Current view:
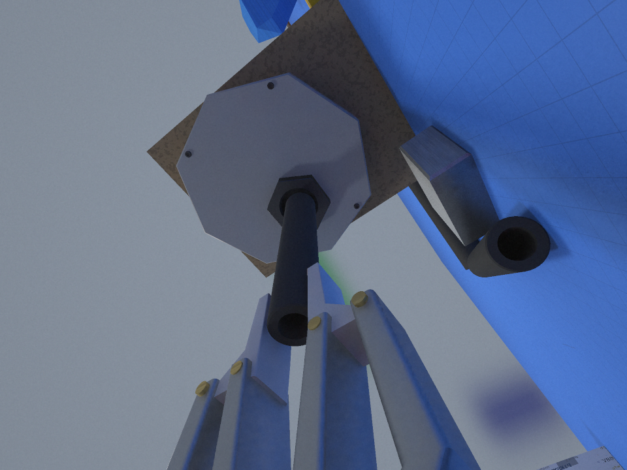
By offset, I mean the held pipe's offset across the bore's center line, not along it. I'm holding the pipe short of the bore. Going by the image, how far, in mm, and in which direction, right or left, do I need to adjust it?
1 mm, left
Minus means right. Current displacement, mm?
-1 mm
